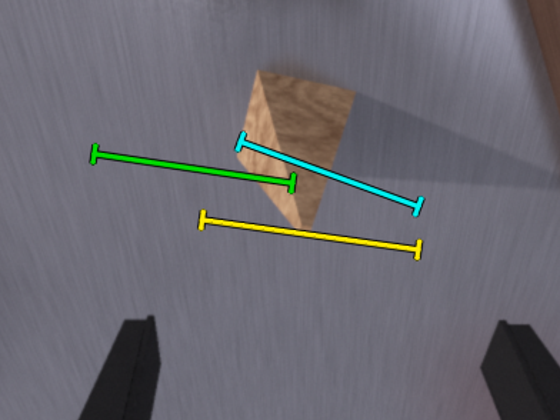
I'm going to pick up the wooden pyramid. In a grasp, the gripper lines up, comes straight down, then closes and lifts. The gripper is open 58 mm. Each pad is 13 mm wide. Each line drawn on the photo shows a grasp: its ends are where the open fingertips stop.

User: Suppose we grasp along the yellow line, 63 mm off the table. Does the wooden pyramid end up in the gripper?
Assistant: No
